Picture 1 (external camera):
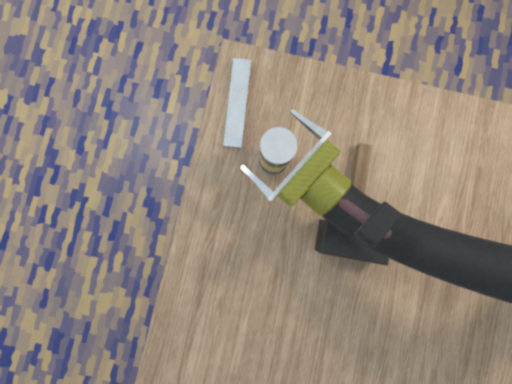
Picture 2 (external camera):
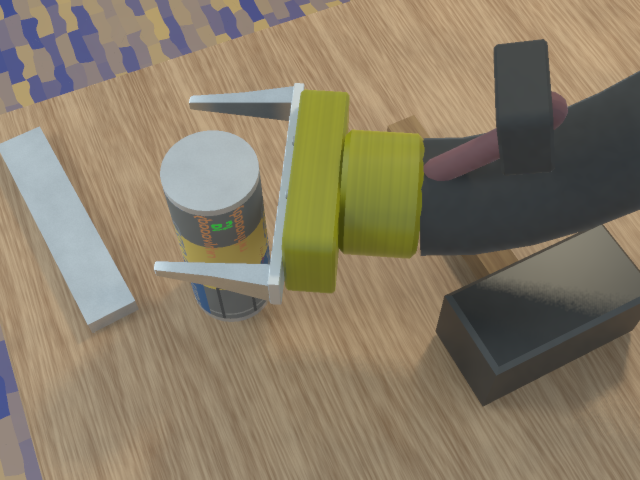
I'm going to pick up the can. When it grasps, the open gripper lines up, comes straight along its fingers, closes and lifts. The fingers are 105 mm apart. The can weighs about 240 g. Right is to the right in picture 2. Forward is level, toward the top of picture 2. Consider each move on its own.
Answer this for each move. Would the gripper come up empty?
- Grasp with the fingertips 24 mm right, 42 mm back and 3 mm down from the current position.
Yes.
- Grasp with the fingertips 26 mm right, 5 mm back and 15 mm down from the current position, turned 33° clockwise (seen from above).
No.
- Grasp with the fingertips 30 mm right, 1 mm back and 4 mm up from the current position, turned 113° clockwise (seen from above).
No.
